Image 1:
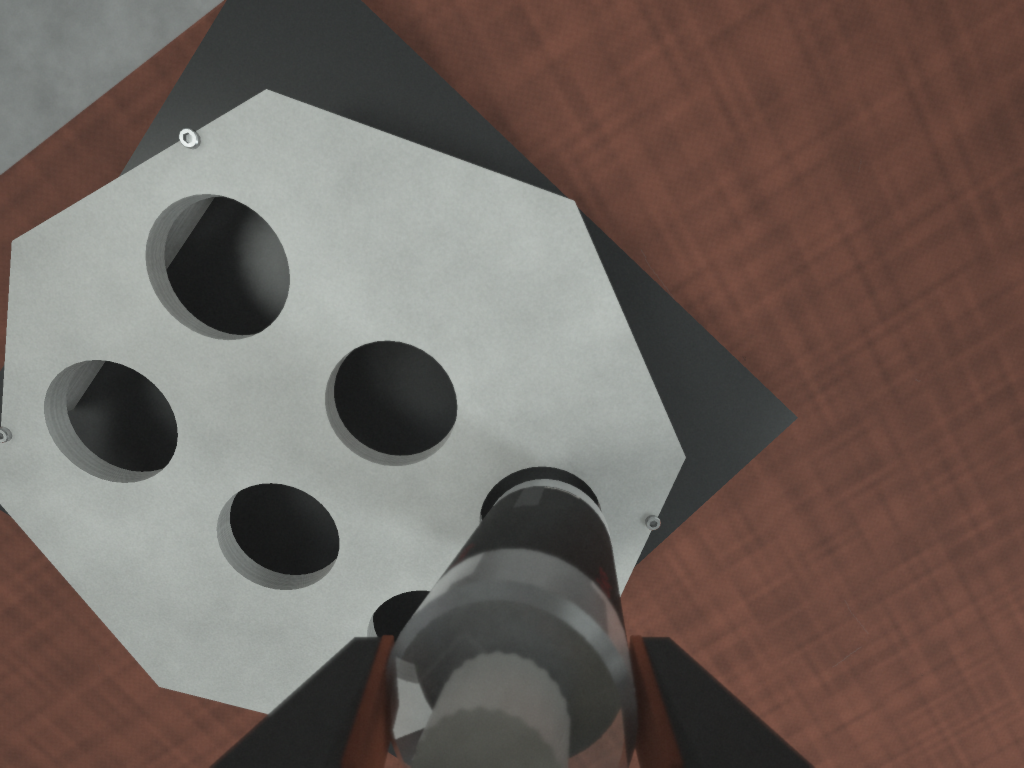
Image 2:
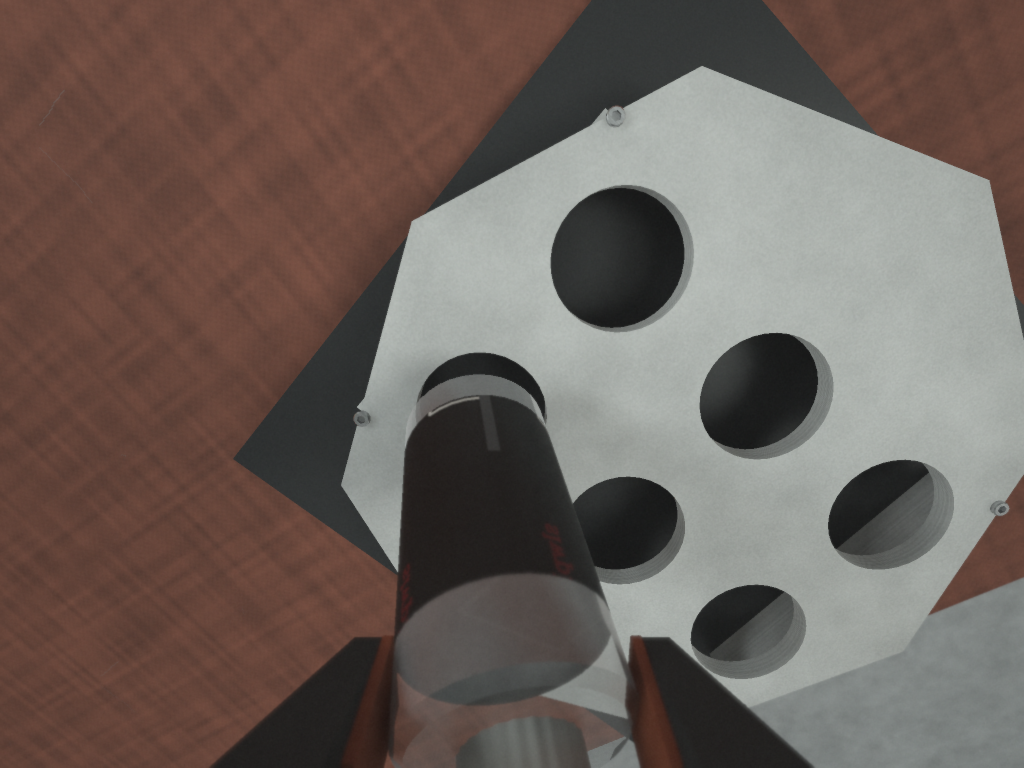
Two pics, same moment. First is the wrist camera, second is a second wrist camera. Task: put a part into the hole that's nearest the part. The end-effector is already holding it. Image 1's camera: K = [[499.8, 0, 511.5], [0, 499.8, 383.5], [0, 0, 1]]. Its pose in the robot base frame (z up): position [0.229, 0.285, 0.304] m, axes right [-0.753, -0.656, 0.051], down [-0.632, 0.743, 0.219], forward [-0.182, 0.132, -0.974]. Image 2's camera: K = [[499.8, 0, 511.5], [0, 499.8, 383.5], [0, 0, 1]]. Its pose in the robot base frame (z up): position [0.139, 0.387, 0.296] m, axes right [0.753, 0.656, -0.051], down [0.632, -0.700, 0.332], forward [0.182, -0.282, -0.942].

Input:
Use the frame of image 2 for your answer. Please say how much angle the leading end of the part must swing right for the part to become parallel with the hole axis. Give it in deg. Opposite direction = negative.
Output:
11
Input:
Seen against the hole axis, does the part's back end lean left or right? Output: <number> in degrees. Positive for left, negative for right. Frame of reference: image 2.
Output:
-11
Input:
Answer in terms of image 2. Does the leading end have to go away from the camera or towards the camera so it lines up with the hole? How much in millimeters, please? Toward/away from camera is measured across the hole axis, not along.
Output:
towards, 0.4 mm
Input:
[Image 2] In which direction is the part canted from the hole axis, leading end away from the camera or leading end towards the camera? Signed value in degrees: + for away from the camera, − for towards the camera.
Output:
-14
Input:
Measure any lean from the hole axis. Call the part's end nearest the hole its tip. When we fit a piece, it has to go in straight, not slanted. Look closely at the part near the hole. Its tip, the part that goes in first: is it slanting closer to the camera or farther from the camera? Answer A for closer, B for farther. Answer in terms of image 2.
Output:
A
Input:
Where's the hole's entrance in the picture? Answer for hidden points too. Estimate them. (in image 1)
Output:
[540, 522]
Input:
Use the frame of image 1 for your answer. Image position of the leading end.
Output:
[546, 540]
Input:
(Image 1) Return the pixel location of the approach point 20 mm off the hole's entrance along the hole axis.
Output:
[544, 562]
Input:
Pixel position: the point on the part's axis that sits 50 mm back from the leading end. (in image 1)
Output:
[526, 621]
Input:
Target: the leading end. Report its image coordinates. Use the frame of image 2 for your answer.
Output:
[475, 429]
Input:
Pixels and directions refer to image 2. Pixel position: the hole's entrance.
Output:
[481, 416]
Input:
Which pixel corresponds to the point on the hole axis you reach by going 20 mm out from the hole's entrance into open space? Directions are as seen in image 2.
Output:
[476, 442]
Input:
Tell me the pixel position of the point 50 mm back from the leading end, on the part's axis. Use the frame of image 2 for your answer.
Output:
[496, 583]
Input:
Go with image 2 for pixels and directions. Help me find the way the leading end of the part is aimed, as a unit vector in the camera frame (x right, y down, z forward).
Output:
[-0.15, -0.52, 0.84]
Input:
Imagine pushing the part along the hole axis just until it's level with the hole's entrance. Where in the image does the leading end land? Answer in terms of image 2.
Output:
[477, 417]
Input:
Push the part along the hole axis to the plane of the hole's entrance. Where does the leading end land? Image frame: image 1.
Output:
[544, 522]
